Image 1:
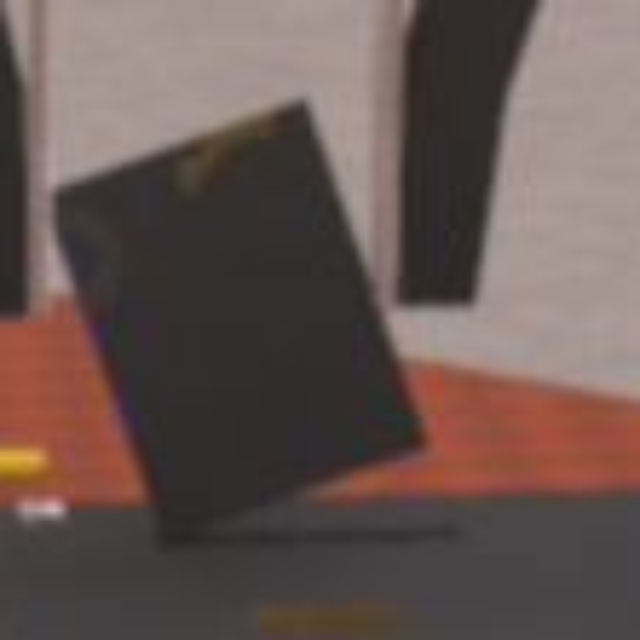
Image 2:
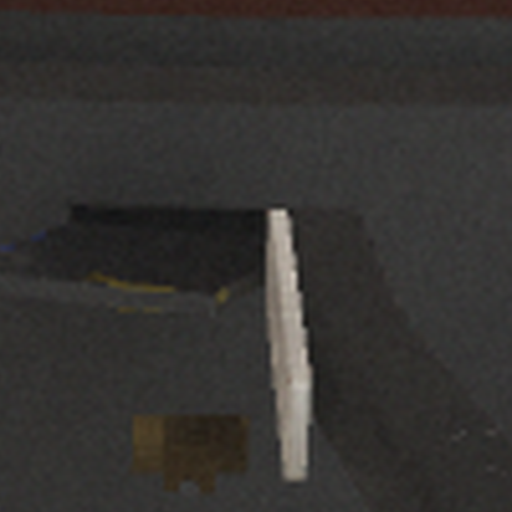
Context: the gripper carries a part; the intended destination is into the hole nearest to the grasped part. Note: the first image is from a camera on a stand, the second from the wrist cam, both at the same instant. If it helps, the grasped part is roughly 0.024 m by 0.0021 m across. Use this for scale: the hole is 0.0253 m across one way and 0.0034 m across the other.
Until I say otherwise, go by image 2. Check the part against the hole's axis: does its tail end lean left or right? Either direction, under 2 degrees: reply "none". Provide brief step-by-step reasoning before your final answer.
Leading end at (187, 241)
30 mm back along its center line: (85, 289)
If it were straight, that would be at (194, 336)
The difference has a component of 105.3 px left
At about 11.64 px/mm, that's 105.3 / 11.64 = 9.0 mm
Its tail end leans asin(9.0 / 30) = 17° that way, so its leading end points right
Answer: left
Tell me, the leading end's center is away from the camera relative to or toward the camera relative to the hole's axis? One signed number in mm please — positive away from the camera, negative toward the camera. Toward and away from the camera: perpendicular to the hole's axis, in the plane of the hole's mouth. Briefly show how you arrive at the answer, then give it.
Image 2: leading end at (187, 241), hole at (198, 226)
Image 1: leading end at (295, 493), hole at (308, 536)
Let g be the gap along the axis, d the offset away from image 2's camera, and s the offset to the right in image 2
s ≈ -1.2 mm
In image 2 it looks 1.5 mm out along the axis: 0.28 g + 0.96 d + 0.01 s = 1.5
In image 1 it looks 3.7 mm out along the axis: 0.96 g - 0.27 d + 0.05 s = 3.7
Solving: g = 4.0 mm, d = 0.4 mm
Answer: 0.4
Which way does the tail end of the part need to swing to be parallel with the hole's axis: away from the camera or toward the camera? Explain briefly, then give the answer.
Leading end at (187, 241)
30 mm back along its center line: (85, 289)
If it were straight, that would be at (194, 336)
The difference has a component of 48.7 px toward the camera
At about 10.54 px/mm, that's 48.7 / 10.54 = 4.6 mm
Its tail end leans asin(4.6 / 30) = 9° that way, so its leading end points away from the camera
Answer: away
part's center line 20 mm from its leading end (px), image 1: (218, 276)
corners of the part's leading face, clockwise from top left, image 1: (161, 538), (429, 445), (430, 448), (162, 541)
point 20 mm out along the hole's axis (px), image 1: (308, 310)
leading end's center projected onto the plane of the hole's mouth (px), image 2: (187, 230)
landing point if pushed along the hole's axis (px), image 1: (295, 537)
